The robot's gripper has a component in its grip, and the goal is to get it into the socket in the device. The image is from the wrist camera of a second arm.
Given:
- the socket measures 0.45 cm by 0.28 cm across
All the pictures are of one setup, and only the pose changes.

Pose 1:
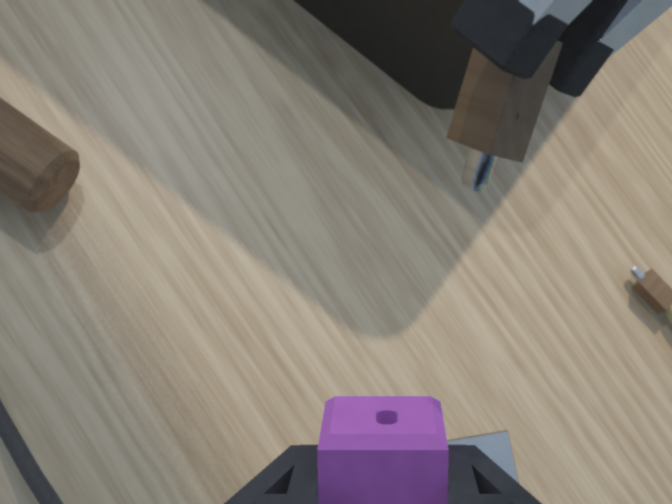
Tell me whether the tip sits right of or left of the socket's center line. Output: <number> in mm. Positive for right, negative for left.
+10

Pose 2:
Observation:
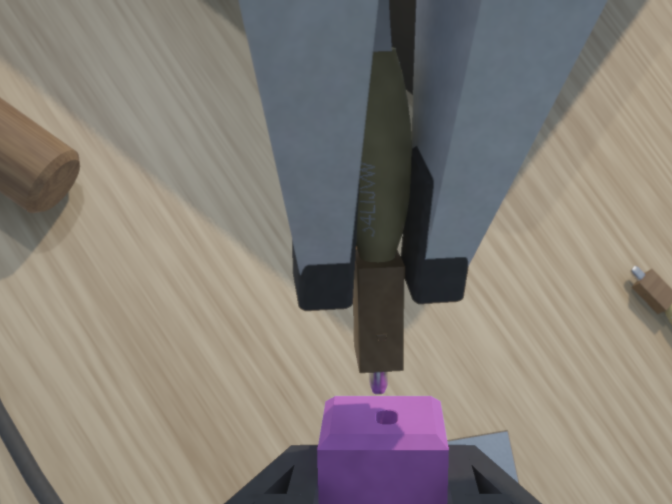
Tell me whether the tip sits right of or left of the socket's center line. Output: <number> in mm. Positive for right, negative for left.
-1

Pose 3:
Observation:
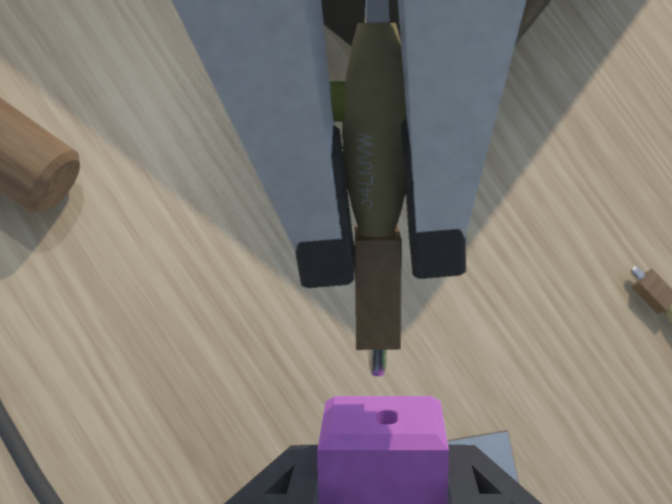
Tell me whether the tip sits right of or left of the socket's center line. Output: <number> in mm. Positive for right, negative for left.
-1

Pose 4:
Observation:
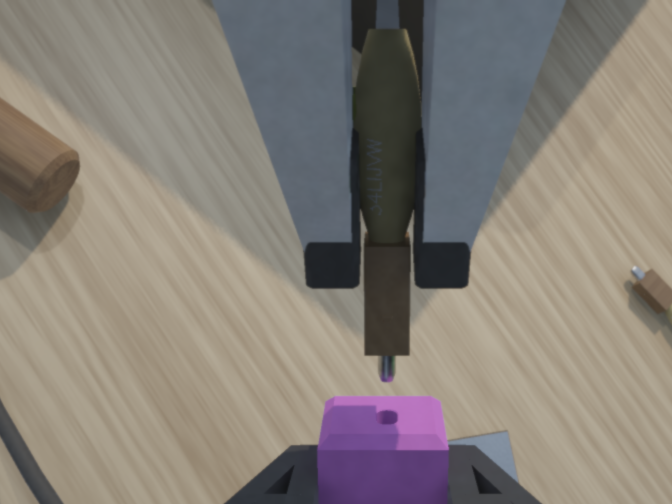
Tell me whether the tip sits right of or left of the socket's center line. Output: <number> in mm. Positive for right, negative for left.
0

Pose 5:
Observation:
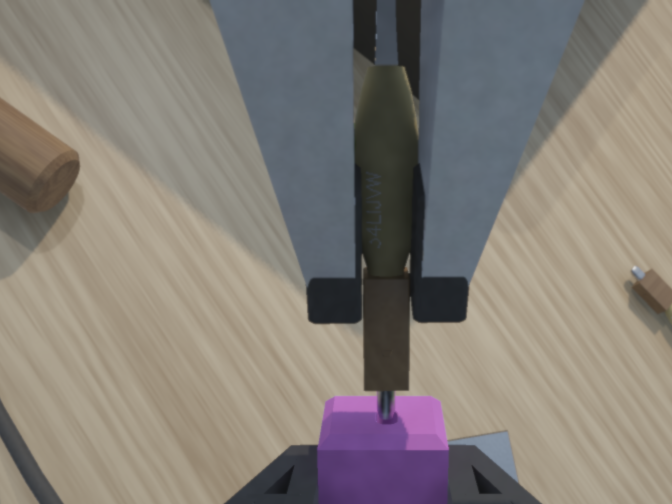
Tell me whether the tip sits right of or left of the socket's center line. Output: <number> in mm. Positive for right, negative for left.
0

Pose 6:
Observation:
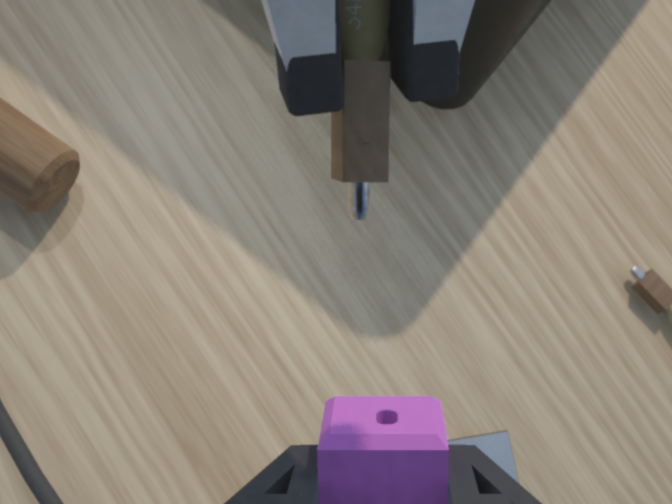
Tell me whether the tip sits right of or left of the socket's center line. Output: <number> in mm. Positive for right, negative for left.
-4

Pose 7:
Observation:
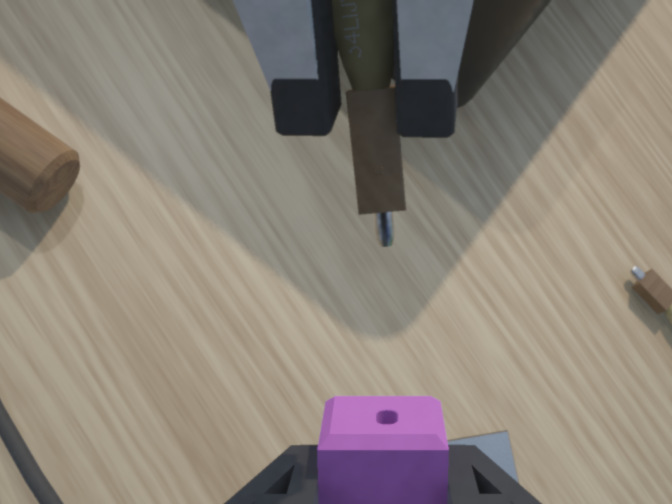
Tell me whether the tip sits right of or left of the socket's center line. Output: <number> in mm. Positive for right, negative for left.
0

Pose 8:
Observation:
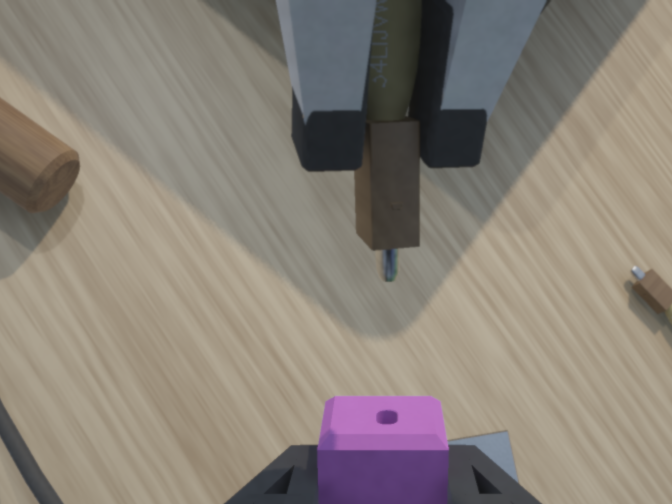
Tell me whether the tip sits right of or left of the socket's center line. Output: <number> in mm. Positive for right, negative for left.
0
